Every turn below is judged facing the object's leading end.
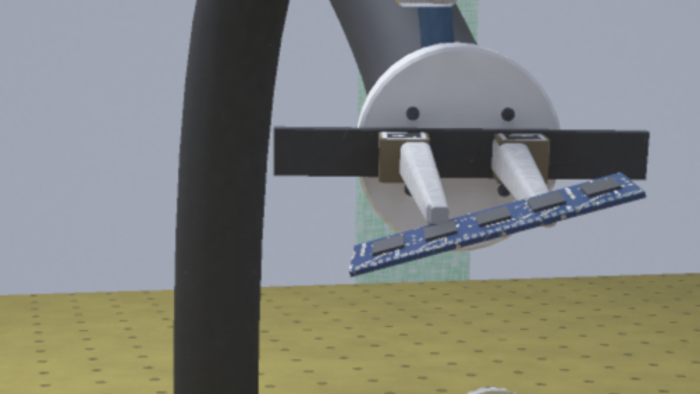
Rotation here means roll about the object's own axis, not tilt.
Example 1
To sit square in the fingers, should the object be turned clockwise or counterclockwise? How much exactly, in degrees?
17 degrees clockwise

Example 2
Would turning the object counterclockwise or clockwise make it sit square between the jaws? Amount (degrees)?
17 degrees clockwise
